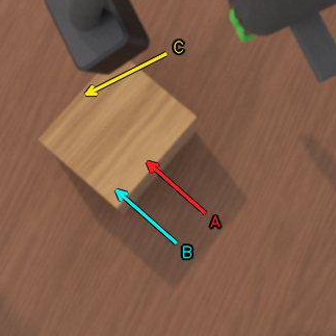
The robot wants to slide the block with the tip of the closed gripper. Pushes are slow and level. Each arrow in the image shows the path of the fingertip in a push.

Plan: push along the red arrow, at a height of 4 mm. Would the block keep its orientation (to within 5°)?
Yes.
